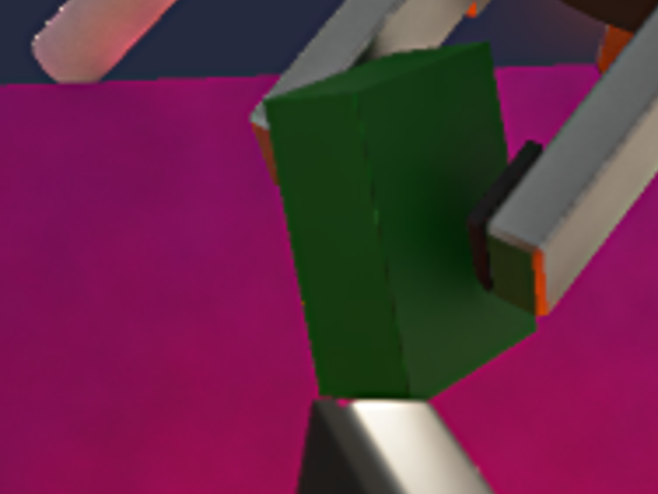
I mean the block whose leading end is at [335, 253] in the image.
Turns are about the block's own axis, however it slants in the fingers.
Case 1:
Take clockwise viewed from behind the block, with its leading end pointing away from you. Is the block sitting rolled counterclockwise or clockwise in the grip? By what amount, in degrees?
Clockwise, 27°
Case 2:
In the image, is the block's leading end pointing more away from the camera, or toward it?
Toward
